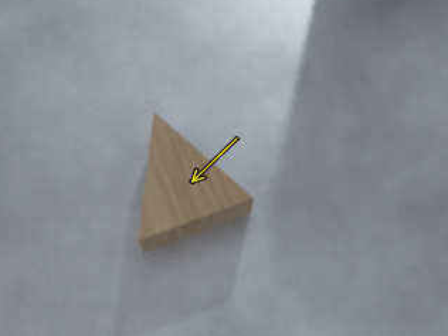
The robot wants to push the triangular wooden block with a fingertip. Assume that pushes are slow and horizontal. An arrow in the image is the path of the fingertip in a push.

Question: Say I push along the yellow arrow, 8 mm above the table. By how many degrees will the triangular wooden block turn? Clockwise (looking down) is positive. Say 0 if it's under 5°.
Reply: 0
